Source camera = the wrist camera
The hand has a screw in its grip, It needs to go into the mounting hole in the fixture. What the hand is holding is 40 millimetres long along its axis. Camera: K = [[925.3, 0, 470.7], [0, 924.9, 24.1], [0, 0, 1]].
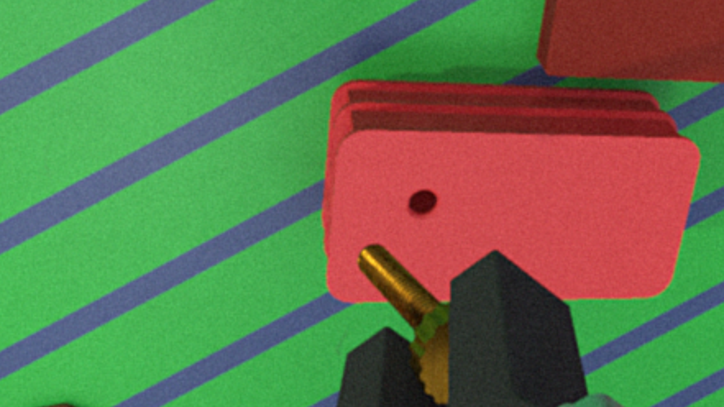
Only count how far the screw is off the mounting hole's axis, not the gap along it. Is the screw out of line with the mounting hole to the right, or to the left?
left
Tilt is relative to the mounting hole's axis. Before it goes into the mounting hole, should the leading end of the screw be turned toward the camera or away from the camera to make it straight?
toward
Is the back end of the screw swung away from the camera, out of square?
No
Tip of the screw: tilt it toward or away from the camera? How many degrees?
Toward, 10°
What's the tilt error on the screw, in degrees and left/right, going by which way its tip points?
16° left
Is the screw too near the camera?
Yes
